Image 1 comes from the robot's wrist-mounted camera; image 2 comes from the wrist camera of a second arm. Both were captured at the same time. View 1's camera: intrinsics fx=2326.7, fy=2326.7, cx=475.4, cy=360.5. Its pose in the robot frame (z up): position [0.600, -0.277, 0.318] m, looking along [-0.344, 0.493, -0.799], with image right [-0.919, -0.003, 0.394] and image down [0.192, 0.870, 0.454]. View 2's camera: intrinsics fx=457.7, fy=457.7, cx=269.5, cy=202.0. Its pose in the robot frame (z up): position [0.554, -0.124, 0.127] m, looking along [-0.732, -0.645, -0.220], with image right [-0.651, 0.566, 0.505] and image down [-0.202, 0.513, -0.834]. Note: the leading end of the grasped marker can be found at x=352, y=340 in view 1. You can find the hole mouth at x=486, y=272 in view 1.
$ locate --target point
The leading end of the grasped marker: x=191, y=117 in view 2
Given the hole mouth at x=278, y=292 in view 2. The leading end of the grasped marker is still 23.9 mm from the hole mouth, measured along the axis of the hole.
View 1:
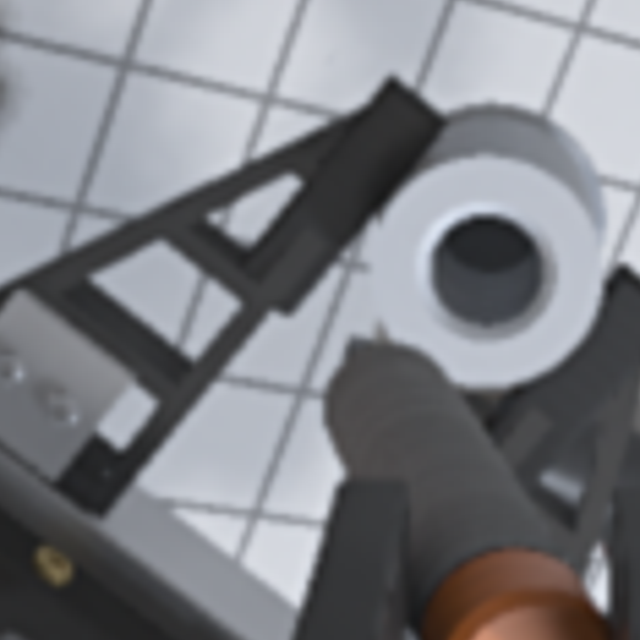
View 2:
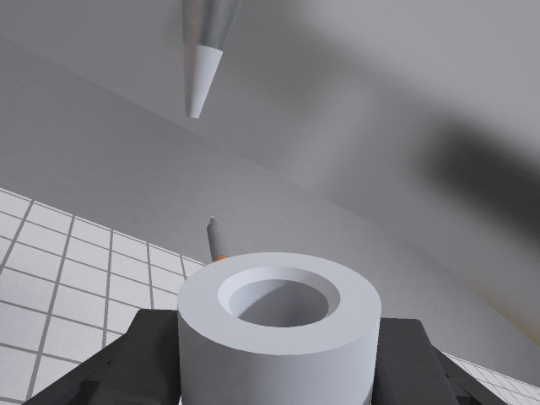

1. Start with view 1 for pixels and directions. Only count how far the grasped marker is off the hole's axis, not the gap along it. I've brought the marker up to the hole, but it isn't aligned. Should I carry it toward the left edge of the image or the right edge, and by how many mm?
The right edge, 13.2 mm
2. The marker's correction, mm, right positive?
13.2 mm
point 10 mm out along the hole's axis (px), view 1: x=484, y=290
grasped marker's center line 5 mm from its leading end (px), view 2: x=200, y=62
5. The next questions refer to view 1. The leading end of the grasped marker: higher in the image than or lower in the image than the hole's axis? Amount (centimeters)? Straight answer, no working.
0.25 cm lower
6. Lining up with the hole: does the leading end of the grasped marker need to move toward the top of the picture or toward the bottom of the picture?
up
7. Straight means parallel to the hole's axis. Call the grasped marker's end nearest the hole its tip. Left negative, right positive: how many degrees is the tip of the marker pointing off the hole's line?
-12°
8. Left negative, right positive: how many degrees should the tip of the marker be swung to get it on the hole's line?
12°
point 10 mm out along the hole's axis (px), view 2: x=281, y=221
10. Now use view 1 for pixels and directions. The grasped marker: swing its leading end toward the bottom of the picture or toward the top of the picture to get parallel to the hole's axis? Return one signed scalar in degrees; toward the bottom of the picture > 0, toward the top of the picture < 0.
1
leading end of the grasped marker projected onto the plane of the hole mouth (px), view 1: x=368, y=293
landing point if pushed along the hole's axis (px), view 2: x=198, y=335
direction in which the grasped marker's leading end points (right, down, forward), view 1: [-0.18, -0.25, 0.95]
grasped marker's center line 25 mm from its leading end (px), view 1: x=387, y=404
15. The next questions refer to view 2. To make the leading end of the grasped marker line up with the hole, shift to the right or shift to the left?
right
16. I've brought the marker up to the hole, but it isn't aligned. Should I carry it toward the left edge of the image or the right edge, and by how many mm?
The right edge, 9.6 mm
